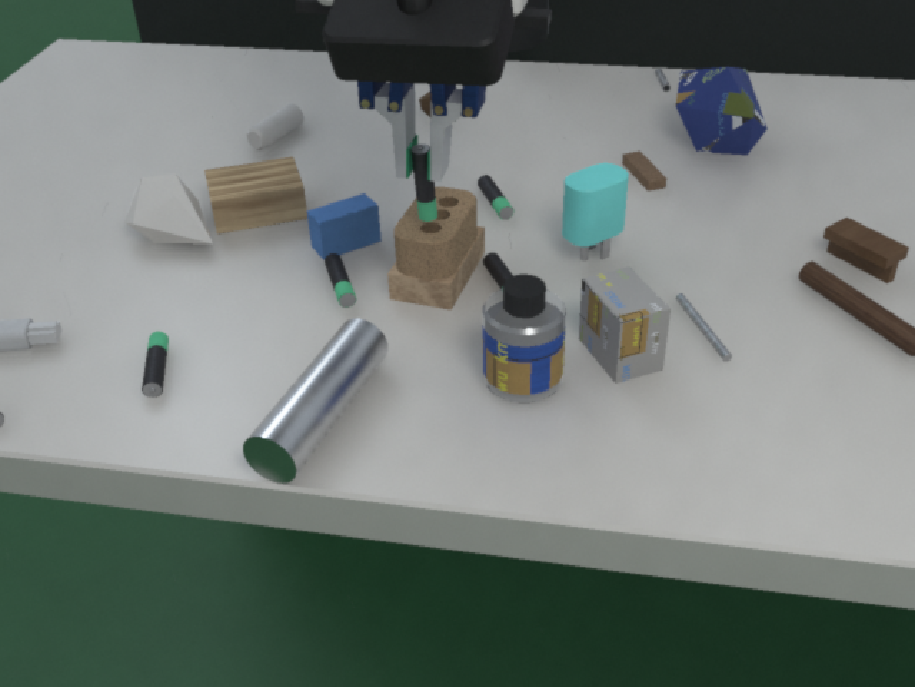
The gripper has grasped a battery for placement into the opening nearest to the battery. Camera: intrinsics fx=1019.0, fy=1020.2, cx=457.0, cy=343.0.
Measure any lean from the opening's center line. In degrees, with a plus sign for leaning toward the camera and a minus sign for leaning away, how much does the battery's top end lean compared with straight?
+6°
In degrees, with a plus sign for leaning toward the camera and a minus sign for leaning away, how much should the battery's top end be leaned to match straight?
-6°
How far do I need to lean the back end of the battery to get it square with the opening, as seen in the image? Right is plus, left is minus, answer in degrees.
3°
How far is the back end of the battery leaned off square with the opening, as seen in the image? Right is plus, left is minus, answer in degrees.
-3°
